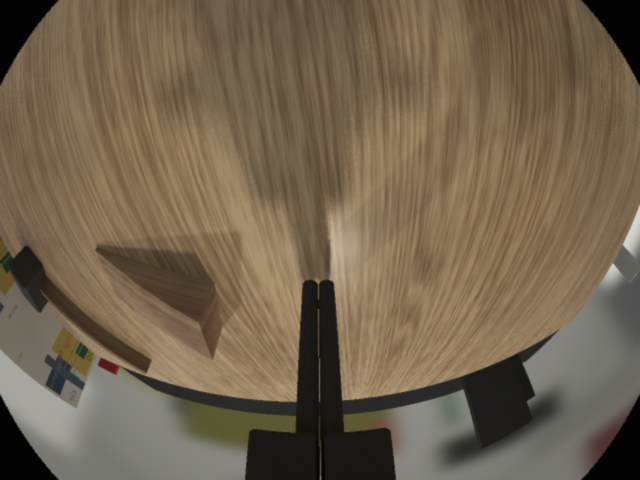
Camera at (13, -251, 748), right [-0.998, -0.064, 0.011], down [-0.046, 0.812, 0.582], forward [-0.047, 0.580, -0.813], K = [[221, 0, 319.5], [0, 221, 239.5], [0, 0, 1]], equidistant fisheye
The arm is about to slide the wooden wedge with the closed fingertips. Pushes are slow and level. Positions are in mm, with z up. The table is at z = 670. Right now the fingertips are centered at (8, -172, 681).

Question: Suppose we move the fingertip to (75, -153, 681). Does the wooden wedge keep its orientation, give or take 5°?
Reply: Yes.
